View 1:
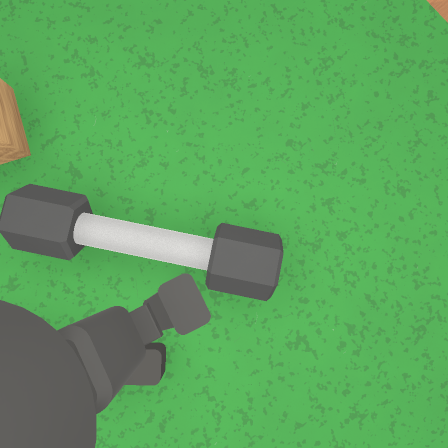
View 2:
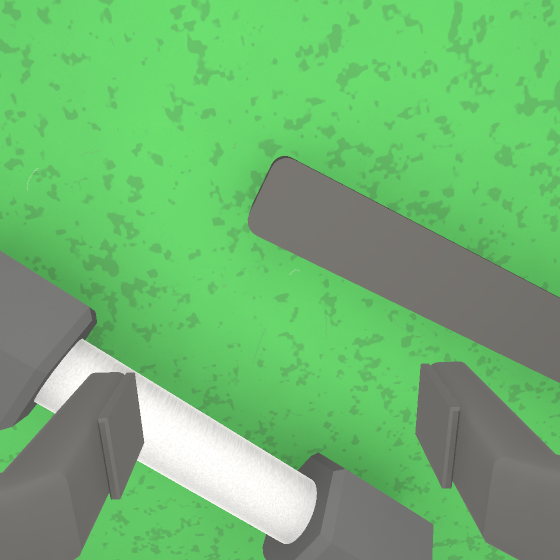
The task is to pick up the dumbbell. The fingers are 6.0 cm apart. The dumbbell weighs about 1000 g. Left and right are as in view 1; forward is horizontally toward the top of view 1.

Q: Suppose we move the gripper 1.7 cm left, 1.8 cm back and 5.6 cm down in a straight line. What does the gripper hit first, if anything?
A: The hammer
